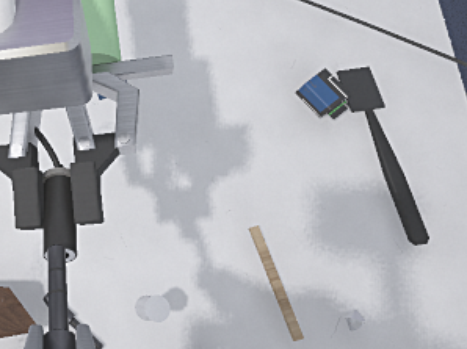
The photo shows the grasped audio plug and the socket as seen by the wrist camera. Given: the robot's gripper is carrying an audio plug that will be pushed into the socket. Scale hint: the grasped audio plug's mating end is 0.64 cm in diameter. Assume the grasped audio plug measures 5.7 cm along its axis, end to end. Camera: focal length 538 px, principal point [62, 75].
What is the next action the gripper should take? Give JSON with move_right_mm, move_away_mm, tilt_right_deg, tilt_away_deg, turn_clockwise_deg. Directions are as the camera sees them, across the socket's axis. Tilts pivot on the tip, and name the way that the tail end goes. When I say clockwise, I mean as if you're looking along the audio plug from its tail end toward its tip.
{"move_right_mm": 1.3, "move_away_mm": 11.6, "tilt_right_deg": -2, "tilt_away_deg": 2, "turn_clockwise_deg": 0}
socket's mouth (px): [60, 255]
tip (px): [56, 247]
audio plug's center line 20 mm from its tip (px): [58, 304]
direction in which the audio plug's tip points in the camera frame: [-0.04, -0.69, 0.73]
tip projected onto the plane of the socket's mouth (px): [56, 240]
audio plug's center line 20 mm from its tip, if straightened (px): [56, 305]
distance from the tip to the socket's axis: 11.6 mm
